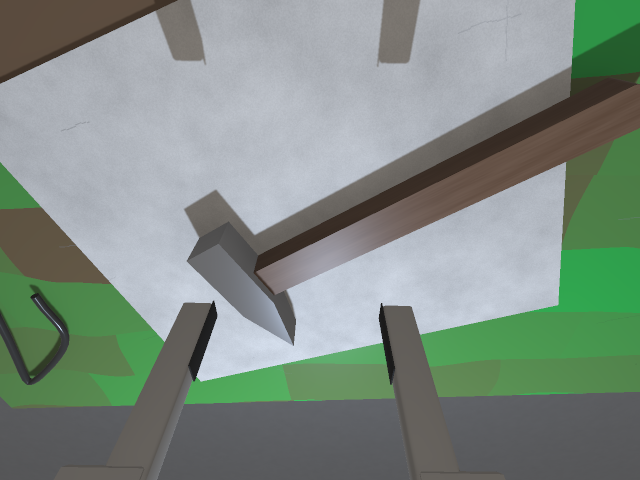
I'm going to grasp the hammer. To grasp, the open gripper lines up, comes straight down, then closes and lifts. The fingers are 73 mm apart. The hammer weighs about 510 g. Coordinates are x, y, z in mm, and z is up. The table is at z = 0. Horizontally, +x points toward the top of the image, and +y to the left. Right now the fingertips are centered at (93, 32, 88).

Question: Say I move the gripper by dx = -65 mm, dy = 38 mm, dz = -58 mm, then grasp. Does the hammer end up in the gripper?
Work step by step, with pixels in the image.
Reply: Open fingertips: (199, 313) and (304, 314)
Their height above the table: 30 mm
Way in: clear.
Between the pads: nothing. They close 3 mm short of it.
Answer: No.
